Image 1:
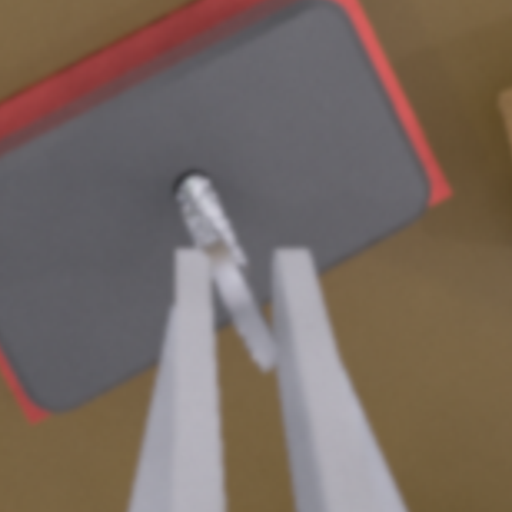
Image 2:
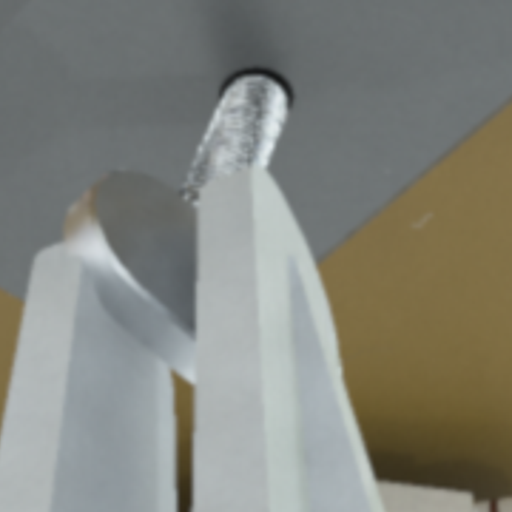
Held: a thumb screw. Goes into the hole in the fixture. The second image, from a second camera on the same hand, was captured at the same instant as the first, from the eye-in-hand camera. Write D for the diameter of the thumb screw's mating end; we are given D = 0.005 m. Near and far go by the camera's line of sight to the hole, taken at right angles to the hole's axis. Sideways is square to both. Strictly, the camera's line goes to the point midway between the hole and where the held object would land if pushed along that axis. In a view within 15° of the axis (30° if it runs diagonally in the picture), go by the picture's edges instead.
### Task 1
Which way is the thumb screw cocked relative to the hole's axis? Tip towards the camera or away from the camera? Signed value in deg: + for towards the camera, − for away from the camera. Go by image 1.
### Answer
+17
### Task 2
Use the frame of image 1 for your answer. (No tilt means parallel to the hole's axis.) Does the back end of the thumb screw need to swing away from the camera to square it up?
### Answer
No
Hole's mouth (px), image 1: (193, 190)
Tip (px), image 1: (193, 192)
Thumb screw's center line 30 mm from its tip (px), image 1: (253, 330)
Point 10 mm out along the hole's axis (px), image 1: (203, 210)
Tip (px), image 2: (256, 103)
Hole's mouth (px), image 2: (256, 96)
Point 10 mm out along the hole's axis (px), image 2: (257, 184)
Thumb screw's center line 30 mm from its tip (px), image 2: (163, 321)
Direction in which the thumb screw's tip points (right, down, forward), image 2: [0.24, -0.42, 0.88]
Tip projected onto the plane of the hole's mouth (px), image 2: (256, 96)
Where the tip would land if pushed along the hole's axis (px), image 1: (193, 190)
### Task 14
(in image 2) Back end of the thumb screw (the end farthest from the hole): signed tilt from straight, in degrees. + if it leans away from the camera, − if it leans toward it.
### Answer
-12°
